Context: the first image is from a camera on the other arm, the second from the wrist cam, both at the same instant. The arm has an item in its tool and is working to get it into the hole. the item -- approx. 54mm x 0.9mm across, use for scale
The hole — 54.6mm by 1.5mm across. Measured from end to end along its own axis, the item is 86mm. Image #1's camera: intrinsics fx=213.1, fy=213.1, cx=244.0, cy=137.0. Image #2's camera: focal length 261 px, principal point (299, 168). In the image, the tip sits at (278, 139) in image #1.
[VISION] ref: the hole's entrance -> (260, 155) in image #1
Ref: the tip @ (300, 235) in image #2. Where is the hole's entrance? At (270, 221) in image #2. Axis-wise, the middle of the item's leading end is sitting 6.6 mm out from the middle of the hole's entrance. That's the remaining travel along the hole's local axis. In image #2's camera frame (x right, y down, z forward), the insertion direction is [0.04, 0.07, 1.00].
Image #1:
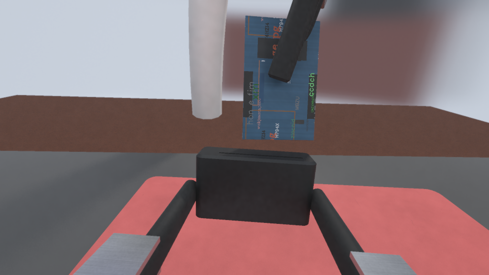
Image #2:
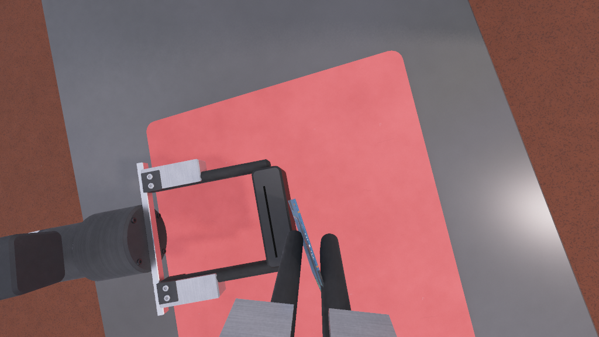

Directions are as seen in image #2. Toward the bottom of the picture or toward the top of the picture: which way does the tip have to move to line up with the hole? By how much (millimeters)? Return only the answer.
Up, 9 mm
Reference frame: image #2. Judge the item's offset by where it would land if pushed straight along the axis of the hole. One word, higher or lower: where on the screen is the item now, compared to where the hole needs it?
lower
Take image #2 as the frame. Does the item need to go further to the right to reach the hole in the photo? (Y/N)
N
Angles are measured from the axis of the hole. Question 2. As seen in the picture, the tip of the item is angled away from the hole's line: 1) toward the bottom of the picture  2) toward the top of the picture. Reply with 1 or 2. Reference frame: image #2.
1
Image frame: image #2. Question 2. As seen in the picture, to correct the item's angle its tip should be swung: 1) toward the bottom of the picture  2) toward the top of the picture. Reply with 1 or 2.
2
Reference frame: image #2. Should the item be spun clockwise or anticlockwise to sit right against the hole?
clockwise
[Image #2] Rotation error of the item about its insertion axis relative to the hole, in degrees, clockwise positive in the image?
-8
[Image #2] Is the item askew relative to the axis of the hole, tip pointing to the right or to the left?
Left
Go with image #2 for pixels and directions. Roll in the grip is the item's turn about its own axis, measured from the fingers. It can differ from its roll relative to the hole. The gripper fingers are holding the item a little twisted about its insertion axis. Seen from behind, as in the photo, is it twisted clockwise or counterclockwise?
Counterclockwise
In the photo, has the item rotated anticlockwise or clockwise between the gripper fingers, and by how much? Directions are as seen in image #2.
It has rotated 24° anticlockwise between the fingers.
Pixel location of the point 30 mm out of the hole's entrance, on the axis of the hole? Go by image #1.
(264, 109)
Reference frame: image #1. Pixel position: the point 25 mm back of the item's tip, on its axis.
(279, 105)
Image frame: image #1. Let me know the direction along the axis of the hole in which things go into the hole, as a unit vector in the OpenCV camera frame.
[-0.05, 0.98, 0.21]
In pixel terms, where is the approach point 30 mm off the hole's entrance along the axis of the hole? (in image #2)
(263, 227)
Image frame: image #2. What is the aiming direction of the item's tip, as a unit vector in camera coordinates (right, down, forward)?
[-0.07, 0.13, 0.99]
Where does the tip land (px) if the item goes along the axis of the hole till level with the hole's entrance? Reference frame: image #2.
(300, 234)
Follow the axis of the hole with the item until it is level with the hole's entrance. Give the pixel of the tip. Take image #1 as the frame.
(277, 148)
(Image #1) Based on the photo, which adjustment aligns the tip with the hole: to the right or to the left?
Left
